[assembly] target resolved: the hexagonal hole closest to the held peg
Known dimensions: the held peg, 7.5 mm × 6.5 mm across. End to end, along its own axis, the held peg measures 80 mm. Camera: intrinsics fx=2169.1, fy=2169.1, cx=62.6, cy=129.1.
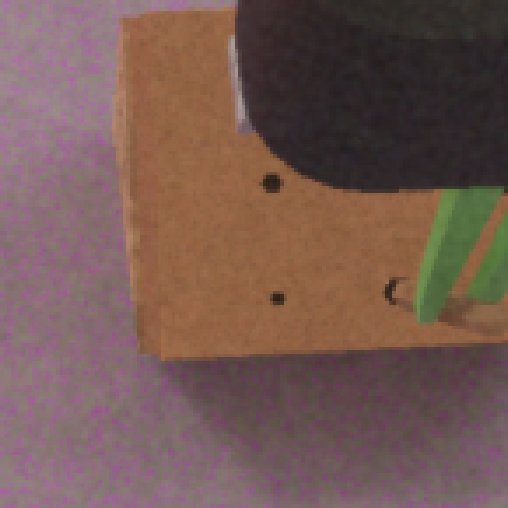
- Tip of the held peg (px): (407, 295)
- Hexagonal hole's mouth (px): (399, 292)
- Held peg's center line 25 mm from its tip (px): (431, 302)
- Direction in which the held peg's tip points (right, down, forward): [-0.06, 0.01, 1.00]
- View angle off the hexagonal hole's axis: 13 degrees
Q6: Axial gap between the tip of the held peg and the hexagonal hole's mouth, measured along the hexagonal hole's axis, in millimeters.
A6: Unclear from nearly end-on: probably 0 to 47 mm. A look from the side would help.
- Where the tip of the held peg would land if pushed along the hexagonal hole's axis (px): (399, 293)
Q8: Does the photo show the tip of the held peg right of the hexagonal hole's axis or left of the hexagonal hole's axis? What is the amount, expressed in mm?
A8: 0.0 mm
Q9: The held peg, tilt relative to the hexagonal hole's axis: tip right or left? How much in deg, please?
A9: 0 degrees
